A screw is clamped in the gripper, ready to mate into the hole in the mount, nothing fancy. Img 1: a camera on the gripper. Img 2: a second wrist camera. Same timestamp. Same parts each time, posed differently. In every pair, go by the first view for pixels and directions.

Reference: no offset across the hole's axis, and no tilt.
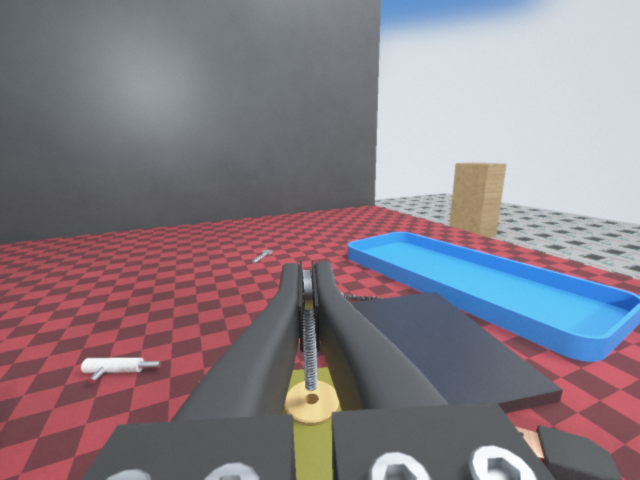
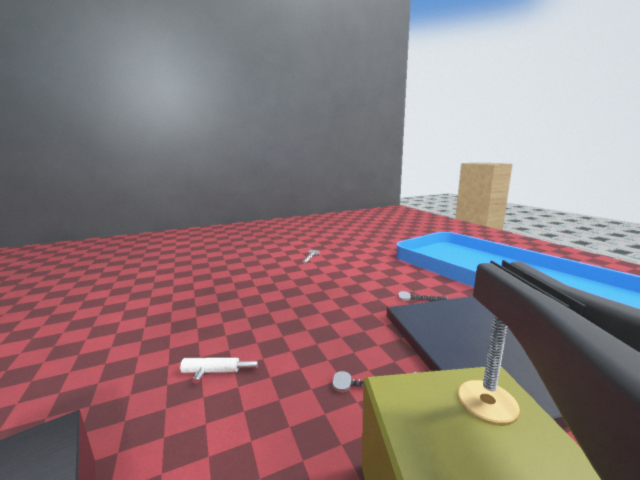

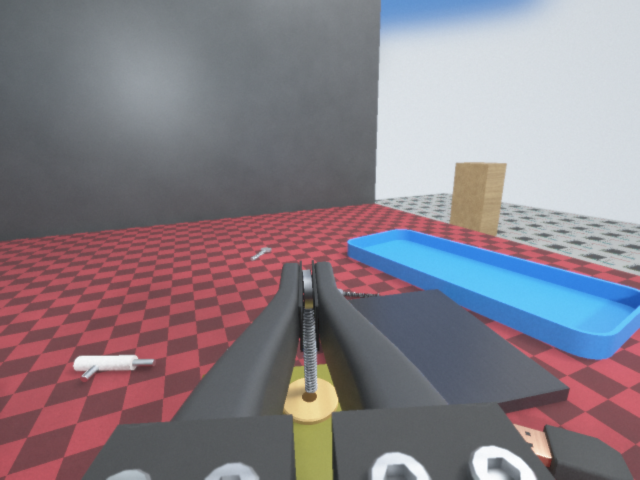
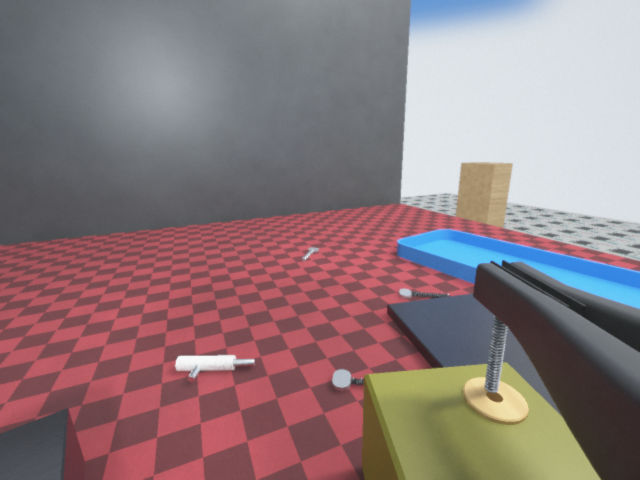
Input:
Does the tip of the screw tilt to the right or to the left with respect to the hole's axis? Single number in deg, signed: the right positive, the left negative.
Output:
0
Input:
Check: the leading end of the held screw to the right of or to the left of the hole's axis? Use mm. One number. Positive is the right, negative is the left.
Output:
1
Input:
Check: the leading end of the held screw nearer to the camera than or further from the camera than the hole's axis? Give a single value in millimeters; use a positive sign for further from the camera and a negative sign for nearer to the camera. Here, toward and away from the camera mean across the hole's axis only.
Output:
3
